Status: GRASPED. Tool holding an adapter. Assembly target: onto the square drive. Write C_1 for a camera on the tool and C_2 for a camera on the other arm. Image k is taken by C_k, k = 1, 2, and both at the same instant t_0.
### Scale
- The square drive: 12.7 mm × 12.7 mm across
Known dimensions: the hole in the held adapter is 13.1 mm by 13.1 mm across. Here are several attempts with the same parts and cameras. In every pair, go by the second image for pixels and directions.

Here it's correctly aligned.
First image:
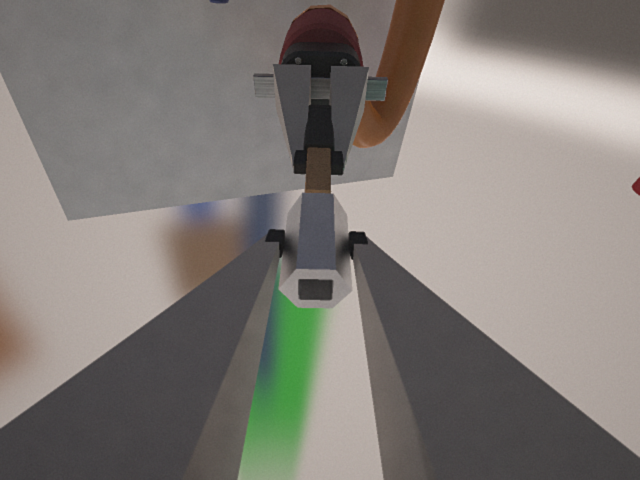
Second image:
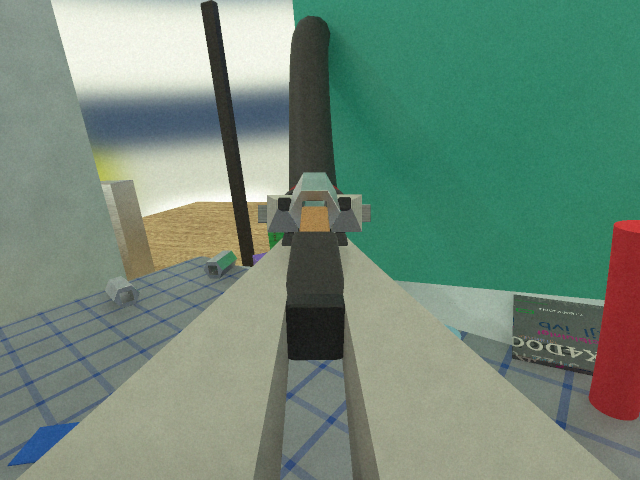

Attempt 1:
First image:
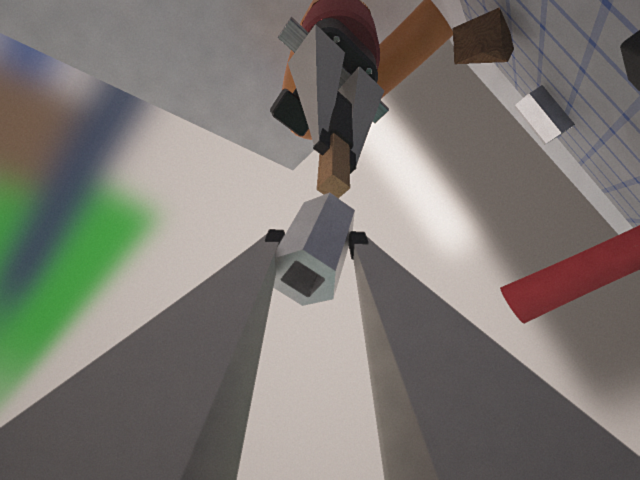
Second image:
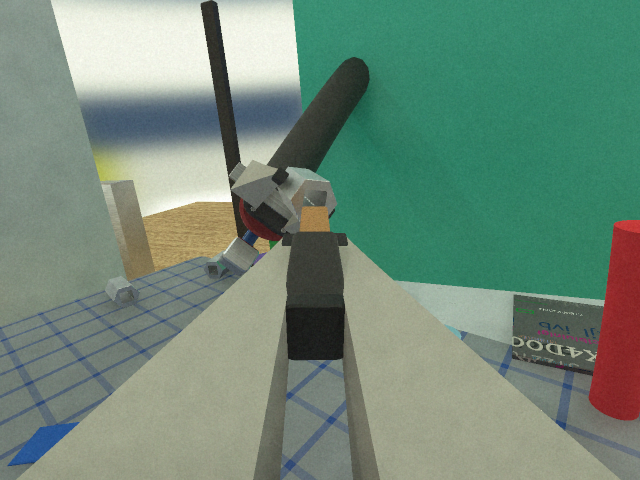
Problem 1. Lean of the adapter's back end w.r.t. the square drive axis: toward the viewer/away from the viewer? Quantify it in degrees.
Away, 2°
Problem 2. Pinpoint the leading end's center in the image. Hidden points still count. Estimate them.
(314, 201)
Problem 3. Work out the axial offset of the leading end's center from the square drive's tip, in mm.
19.6 mm

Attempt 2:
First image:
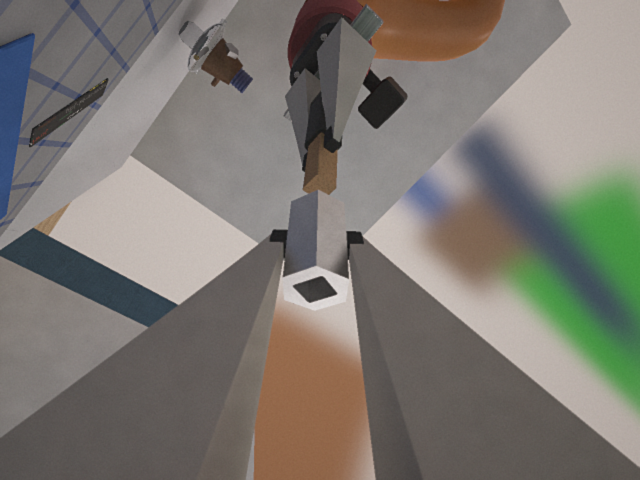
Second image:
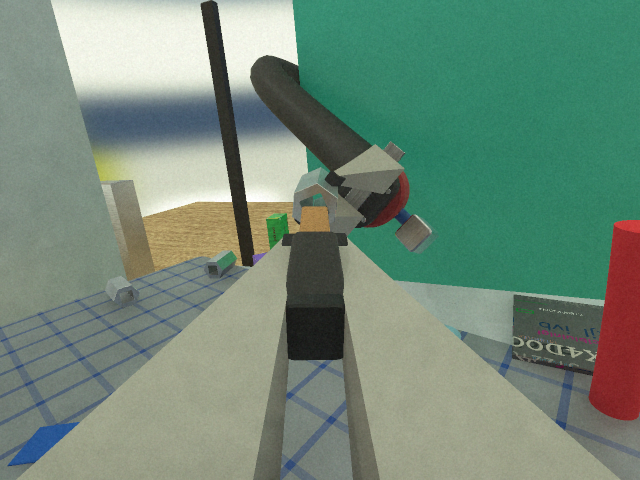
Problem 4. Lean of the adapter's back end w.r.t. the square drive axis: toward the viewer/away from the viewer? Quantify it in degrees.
0°
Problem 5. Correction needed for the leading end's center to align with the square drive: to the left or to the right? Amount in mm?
0.0 mm
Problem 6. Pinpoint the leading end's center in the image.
(314, 207)
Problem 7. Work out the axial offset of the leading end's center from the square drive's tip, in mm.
17.9 mm
